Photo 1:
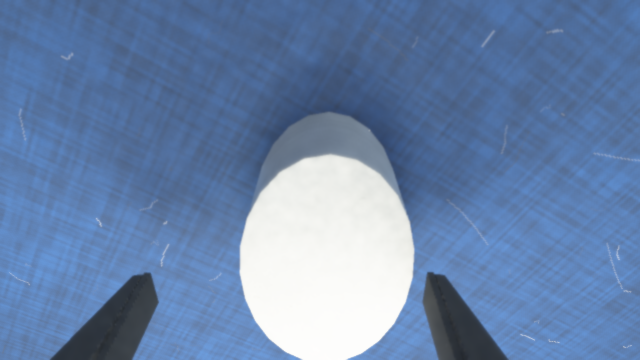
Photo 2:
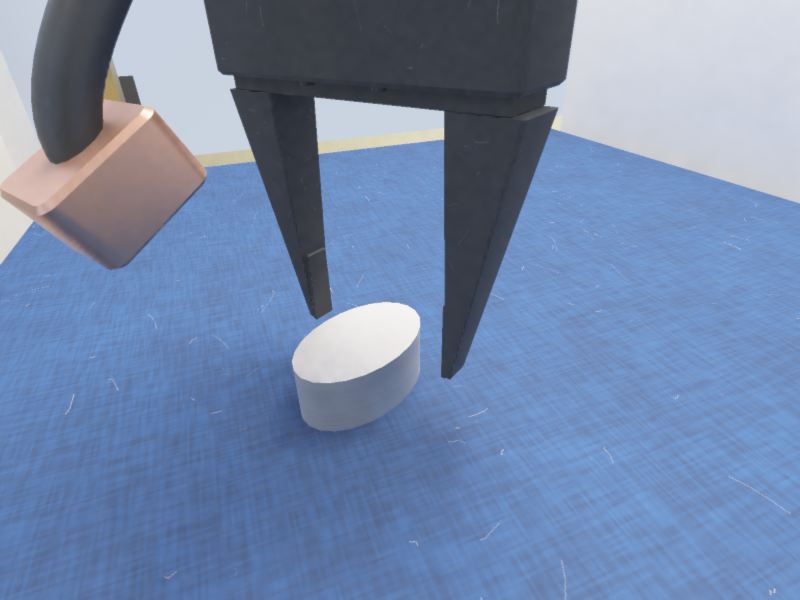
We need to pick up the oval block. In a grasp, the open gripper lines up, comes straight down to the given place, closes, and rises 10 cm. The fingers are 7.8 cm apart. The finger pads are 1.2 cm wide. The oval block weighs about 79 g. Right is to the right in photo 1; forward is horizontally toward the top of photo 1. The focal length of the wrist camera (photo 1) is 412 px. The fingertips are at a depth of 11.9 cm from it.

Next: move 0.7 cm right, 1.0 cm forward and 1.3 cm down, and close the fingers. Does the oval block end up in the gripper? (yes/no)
yes
